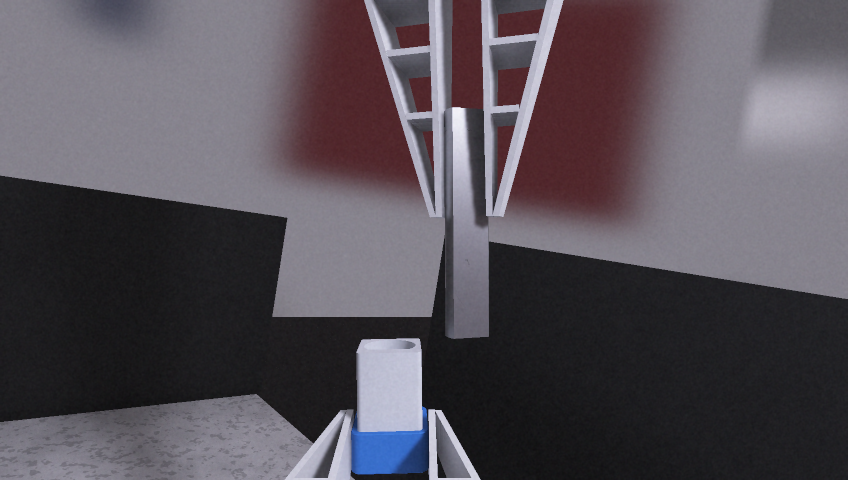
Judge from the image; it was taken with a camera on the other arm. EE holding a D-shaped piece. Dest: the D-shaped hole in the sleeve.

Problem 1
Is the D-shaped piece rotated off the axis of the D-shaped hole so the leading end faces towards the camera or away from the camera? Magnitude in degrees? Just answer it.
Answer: 0.0°
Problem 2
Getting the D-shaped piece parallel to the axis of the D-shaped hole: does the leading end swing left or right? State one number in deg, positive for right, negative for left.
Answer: 0.3
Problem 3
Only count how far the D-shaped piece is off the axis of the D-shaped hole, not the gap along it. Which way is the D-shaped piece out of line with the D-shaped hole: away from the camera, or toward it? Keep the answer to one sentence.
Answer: It is out of line away from the camera.
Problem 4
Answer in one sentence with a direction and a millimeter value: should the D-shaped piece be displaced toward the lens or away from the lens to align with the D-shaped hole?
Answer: It should be displaced 4.7 mm toward the lens.
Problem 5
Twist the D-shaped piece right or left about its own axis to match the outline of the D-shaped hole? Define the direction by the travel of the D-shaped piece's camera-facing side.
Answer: Left
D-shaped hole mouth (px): [389, 345]
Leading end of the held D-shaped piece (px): [467, 335]
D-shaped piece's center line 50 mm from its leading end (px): [466, 145]
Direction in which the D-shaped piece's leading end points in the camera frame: [0.01, 1.00, 0.01]
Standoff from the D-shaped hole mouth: 1.4 mm
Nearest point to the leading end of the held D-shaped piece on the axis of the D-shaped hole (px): [389, 339]
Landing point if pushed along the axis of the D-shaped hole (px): [467, 340]
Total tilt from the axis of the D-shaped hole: 0.3°
